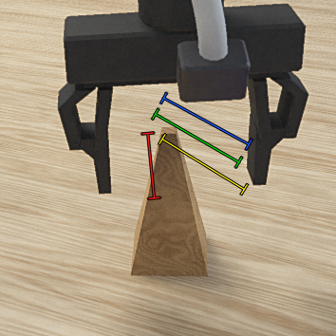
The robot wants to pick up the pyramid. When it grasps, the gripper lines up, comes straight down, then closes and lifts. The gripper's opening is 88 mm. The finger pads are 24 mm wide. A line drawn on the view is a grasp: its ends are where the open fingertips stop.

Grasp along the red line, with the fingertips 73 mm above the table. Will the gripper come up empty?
No.
